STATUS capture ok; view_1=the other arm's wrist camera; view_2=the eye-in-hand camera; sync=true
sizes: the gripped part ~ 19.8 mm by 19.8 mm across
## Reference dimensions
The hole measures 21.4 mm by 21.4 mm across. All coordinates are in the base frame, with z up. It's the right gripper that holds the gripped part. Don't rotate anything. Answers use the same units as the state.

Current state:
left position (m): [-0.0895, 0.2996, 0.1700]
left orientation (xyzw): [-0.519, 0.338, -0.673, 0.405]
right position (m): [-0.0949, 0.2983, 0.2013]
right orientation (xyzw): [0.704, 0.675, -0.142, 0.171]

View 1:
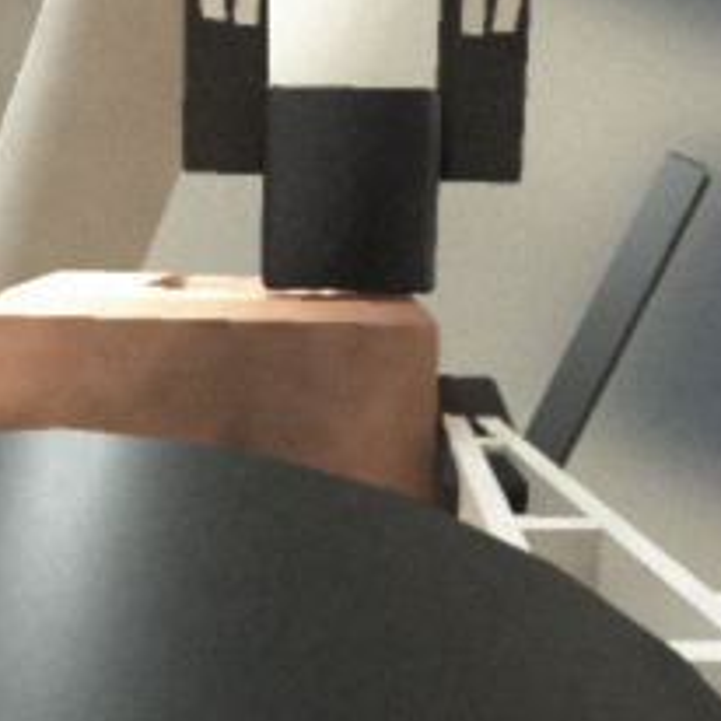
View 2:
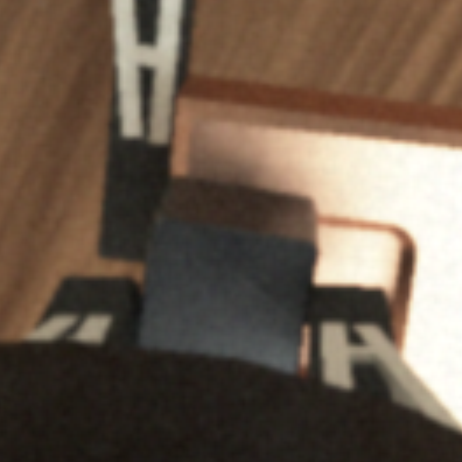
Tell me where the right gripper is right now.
[-0.0949, 0.2983, 0.2013]
